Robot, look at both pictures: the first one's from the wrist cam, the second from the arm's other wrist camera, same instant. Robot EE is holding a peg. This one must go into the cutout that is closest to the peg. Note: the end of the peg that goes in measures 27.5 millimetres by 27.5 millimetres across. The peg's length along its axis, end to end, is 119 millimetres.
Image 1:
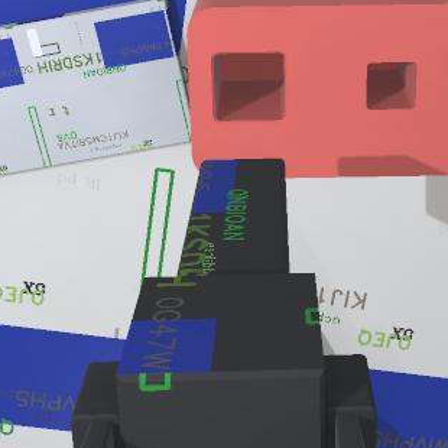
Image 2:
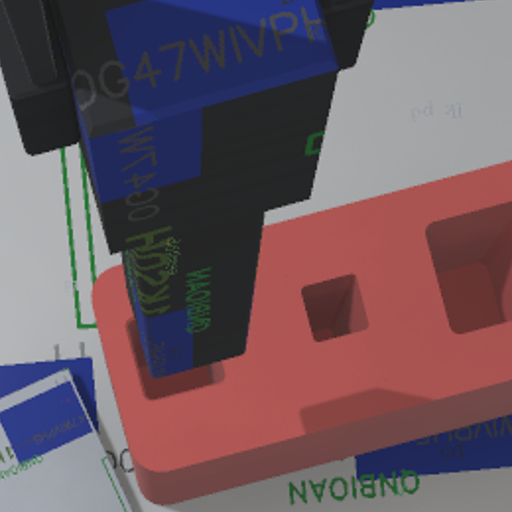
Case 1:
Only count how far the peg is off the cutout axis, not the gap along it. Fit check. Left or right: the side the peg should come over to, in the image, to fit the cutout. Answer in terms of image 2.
Left

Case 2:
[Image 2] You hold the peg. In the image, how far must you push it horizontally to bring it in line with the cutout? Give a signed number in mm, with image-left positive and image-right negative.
+3 mm

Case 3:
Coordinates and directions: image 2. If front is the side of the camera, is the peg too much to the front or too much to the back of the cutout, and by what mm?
Too much to the front, 15 mm.

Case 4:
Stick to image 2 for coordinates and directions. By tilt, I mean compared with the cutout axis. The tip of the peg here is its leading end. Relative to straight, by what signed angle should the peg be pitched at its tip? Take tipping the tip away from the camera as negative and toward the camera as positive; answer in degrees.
-2.5°

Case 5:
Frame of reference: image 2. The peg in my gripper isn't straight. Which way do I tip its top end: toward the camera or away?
Toward the camera.

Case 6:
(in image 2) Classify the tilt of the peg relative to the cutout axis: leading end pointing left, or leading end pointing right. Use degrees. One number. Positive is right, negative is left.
1.0
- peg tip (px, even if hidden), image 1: (244, 197)
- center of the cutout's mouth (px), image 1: (249, 88)
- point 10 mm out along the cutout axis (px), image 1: (249, 96)
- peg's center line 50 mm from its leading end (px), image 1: (238, 275)
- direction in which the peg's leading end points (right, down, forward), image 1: [-0.01, -0.22, 0.98]
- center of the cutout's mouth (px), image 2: (176, 350)
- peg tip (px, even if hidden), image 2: (186, 321)
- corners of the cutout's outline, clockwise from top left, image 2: (126, 320), (206, 299), (227, 379), (147, 400)
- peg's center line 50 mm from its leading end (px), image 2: (184, 225)
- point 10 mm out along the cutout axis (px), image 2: (176, 339)
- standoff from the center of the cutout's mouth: 65 mm
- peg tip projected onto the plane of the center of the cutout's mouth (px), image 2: (184, 392)
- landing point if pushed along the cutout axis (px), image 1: (248, 123)
